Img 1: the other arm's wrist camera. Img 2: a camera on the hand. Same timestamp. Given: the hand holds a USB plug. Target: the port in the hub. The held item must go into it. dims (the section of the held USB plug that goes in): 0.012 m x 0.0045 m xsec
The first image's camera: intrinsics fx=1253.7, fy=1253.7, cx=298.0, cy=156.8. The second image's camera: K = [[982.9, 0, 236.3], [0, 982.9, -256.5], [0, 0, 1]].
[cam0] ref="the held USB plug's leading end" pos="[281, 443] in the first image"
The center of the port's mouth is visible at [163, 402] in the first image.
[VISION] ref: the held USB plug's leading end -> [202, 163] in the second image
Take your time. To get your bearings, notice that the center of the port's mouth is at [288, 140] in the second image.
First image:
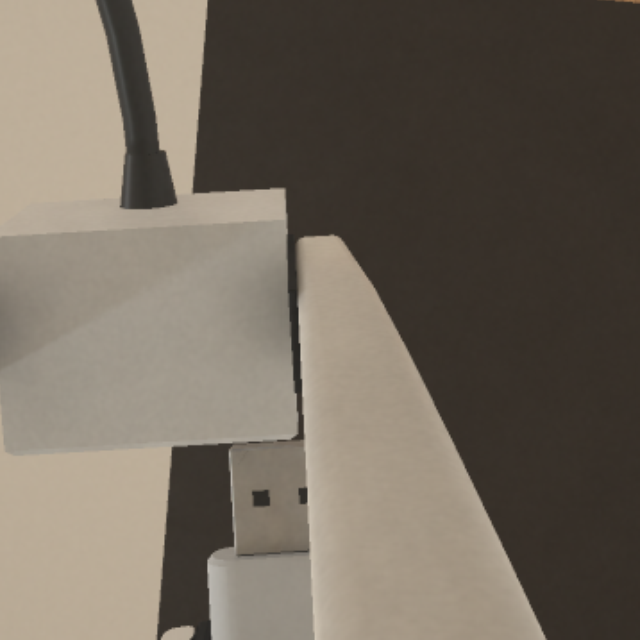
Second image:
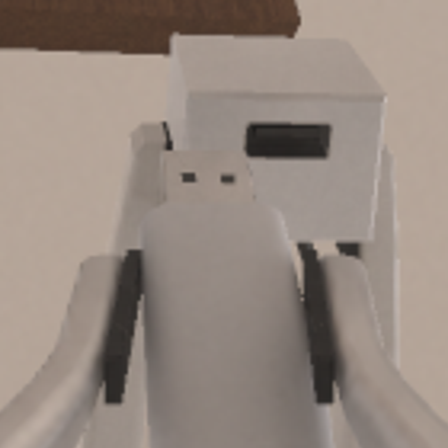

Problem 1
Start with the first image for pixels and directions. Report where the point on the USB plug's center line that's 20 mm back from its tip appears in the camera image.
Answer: [292, 621]
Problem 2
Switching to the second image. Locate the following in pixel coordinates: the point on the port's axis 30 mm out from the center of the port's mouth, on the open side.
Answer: [342, 261]
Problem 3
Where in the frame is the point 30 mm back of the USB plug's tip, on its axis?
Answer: [229, 350]
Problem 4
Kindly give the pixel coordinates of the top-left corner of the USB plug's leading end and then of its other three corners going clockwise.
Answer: [161, 148], [246, 150], [242, 176], [158, 176]
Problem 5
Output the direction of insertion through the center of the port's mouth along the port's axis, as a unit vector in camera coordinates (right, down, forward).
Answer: [-0.16, -0.07, 0.98]
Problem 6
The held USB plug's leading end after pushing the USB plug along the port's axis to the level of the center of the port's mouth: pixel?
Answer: [197, 144]
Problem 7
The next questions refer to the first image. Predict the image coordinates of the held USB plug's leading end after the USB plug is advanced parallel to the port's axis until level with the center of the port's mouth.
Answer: [278, 398]
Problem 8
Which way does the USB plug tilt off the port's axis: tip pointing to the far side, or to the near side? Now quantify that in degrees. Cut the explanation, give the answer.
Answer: far side, 12°
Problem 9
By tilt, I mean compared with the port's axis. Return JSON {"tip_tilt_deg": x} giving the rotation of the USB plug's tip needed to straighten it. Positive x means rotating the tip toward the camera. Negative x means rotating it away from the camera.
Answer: {"tip_tilt_deg": 12}
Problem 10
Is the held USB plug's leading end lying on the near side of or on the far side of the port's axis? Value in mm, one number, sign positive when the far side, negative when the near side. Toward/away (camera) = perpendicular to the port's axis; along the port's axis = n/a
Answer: -2
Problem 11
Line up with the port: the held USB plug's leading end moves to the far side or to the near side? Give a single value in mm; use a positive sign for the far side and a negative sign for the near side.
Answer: +2
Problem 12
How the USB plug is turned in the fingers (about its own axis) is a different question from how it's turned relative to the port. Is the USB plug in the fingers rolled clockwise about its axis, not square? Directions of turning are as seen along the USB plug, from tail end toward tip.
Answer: yes
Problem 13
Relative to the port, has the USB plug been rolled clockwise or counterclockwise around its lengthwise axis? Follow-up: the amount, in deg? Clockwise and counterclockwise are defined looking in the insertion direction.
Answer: 0°
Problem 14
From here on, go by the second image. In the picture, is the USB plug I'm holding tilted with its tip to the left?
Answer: No
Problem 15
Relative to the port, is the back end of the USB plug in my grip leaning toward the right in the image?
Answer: No
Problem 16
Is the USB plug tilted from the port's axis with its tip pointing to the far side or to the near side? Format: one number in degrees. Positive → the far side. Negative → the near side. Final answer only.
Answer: -11
